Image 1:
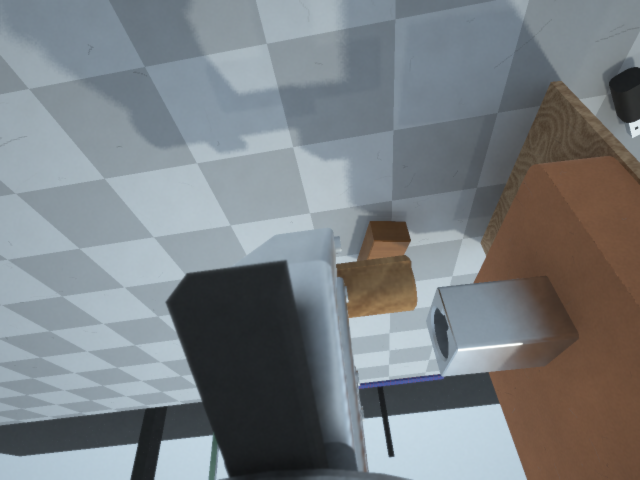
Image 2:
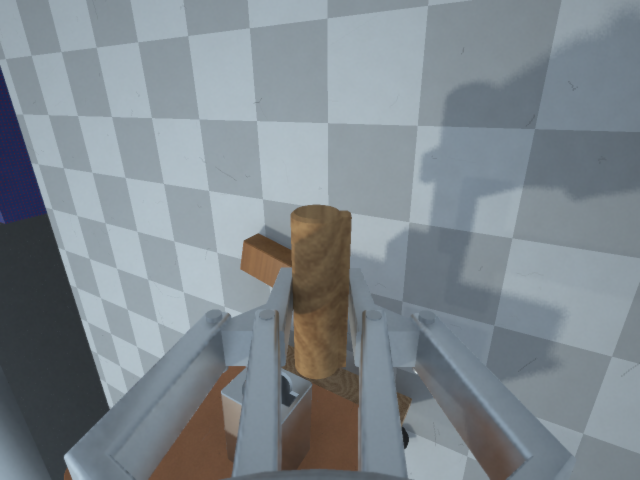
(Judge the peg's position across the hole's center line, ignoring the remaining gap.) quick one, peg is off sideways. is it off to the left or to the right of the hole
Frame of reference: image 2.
to the right
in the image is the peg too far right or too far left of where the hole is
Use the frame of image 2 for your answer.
too far right
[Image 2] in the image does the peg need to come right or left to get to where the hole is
left
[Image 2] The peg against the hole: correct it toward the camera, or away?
toward the camera
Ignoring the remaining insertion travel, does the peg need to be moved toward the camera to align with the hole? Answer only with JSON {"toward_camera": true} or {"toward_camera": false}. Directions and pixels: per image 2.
{"toward_camera": true}
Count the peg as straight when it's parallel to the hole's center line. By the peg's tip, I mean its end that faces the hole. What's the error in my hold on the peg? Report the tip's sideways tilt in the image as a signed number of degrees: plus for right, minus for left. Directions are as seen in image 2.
2°
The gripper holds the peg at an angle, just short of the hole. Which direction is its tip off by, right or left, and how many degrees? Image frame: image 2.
Right, 2 degrees
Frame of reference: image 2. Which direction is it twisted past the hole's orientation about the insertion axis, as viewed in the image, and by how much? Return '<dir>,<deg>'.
counterclockwise,29
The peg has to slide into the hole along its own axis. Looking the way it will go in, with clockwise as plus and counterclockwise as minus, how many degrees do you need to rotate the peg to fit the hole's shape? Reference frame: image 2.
+29°
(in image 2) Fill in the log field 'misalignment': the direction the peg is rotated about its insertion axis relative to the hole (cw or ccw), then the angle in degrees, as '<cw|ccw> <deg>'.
ccw 29
